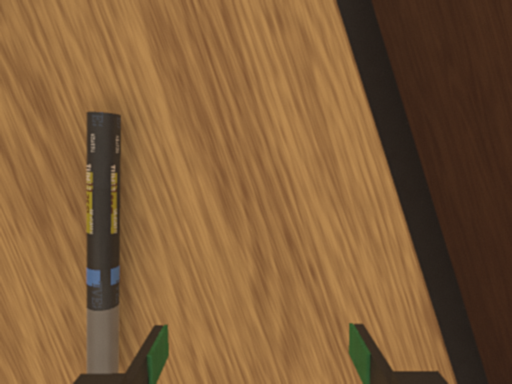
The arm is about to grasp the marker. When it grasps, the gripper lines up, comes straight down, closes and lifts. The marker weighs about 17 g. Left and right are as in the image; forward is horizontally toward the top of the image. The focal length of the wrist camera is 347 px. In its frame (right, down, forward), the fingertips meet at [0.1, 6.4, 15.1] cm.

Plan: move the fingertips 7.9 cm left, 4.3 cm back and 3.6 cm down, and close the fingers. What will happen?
It's held firmly, and lifts cleanly.

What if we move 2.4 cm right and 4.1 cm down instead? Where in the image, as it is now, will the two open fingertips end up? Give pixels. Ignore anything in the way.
[231, 301] and [373, 299]

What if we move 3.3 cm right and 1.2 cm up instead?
[243, 355] and [438, 353]

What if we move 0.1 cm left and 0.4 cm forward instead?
[165, 331] and [345, 329]

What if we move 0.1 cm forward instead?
[168, 337] and [348, 336]

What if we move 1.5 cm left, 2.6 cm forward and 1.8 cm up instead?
[114, 299] and [322, 297]

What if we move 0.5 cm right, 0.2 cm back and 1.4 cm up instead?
[173, 362] and [370, 360]
